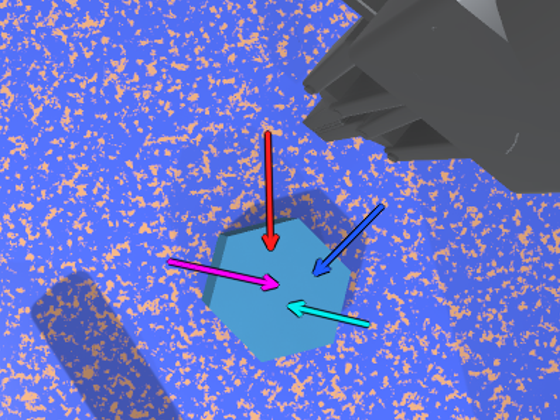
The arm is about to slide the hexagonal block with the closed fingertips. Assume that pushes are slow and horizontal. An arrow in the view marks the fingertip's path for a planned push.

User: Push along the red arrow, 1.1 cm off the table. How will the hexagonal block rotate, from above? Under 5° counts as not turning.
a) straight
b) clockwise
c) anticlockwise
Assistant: a
